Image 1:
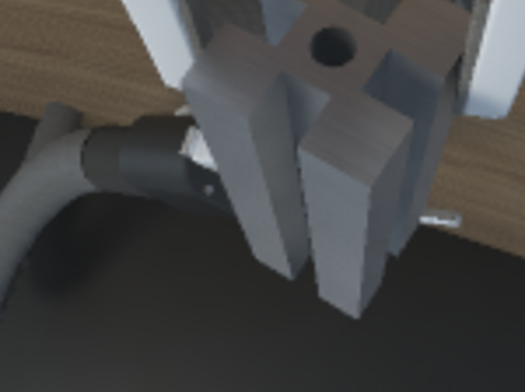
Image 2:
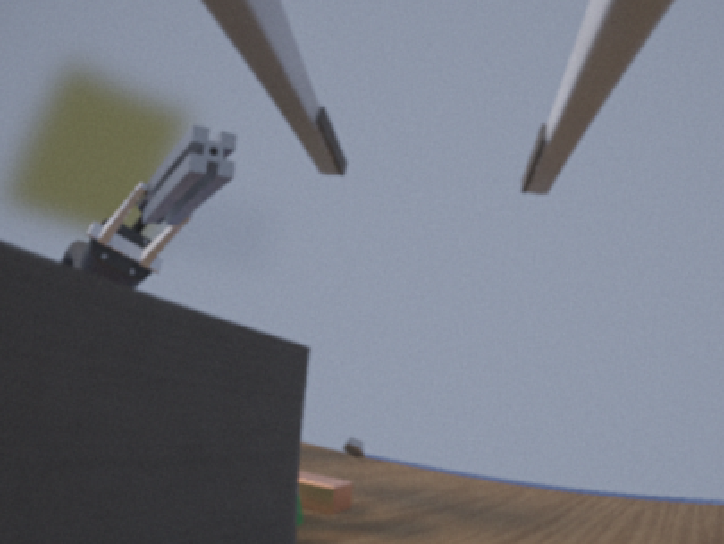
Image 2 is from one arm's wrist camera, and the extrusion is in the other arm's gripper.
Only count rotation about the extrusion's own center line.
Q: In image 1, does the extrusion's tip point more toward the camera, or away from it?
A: away

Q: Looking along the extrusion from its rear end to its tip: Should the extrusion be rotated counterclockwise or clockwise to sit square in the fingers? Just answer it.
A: counterclockwise

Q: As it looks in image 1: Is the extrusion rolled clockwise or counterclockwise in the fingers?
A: clockwise

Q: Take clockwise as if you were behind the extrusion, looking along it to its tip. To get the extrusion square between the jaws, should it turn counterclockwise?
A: yes

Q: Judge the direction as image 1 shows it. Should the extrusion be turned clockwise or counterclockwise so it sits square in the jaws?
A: counterclockwise
